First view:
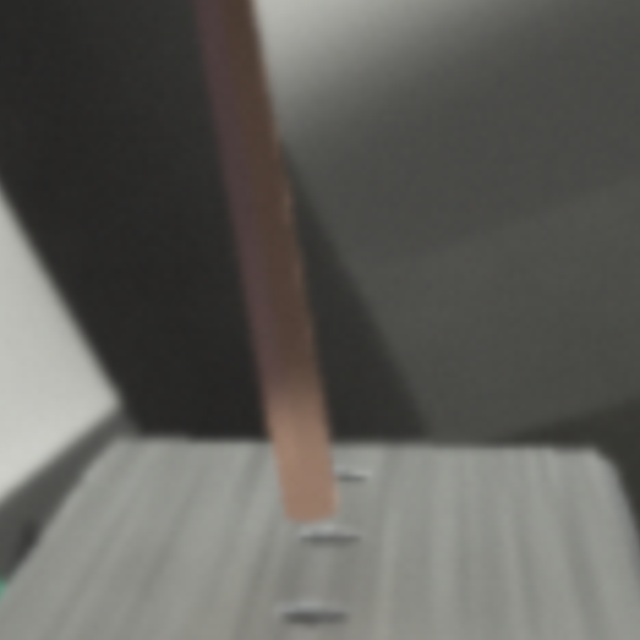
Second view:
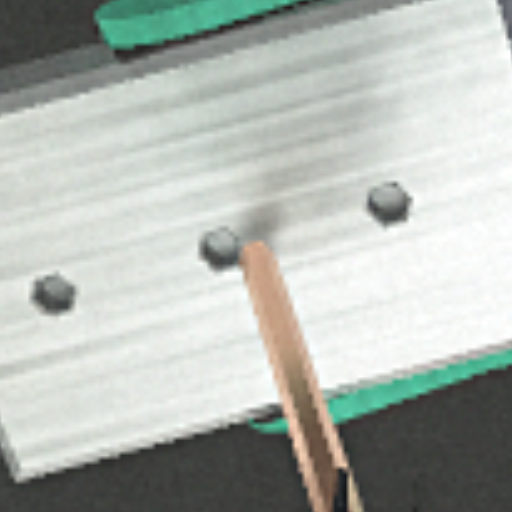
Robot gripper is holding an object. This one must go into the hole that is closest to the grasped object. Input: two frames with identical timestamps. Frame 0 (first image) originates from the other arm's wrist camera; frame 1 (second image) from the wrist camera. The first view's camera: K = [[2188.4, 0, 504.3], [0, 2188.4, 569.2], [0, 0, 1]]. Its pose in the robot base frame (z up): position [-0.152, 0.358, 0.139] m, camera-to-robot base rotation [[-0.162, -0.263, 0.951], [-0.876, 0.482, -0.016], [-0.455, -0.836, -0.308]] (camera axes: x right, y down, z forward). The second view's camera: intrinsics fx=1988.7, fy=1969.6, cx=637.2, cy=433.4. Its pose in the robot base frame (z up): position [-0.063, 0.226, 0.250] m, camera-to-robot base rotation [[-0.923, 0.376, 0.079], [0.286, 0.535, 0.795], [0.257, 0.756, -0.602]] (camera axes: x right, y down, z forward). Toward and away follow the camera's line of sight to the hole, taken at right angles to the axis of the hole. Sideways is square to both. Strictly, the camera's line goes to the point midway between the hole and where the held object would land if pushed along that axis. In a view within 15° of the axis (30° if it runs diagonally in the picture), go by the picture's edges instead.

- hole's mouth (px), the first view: (328, 535)
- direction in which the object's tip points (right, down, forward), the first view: [0.12, 0.90, 0.43]
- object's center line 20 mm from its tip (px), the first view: (260, 203)
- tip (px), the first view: (313, 512)

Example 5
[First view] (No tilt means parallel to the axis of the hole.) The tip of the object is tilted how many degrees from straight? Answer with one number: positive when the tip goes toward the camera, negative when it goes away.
-10°
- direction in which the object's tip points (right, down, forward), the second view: [-0.29, -0.48, 0.83]
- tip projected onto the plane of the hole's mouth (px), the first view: (312, 549)
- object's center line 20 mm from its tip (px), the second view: (283, 342)
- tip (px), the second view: (256, 255)
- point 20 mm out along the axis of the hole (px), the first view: (331, 223)
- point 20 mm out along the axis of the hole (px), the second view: (198, 318)
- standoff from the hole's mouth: 2.4 mm

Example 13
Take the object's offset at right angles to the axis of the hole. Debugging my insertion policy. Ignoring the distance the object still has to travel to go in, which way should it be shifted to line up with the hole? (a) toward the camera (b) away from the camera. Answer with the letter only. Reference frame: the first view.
b

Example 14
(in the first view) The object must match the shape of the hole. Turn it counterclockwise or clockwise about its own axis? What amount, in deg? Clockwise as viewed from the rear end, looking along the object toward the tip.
Hard to tell from this view: probably between 16° clockwise and 16° counterclockwise. I'd look again from closer, or from another side.
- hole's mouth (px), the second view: (221, 250)
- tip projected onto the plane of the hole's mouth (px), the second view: (258, 248)

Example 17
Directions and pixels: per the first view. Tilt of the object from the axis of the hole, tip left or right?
right

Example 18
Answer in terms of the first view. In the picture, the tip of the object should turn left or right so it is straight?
left

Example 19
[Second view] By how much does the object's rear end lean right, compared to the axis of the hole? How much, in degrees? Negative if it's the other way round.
13

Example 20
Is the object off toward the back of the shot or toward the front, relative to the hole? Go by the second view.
Toward the front
